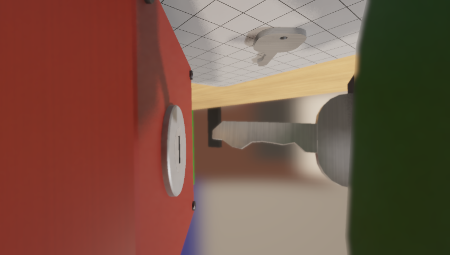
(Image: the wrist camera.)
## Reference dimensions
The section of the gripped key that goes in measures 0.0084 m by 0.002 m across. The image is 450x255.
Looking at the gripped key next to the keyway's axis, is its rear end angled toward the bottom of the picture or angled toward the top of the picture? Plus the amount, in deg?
Down, 4°
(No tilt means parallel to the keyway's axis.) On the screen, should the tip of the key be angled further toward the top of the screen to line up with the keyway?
No
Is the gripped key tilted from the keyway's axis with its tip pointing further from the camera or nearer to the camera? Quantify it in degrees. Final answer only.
Further, 12°
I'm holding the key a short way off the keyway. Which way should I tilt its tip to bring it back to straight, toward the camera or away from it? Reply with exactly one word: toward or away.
toward
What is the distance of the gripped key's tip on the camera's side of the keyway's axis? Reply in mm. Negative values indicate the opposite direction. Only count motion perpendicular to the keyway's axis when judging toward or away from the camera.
2
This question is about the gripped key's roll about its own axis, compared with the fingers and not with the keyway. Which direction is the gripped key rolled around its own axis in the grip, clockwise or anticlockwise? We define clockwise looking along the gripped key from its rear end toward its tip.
Clockwise
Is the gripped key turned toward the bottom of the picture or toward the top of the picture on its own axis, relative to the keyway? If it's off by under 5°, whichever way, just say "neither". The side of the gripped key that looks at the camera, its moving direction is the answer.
Up
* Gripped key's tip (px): (213, 134)
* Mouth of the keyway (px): (179, 149)
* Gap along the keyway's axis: 11 mm
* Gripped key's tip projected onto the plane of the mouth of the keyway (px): (177, 135)
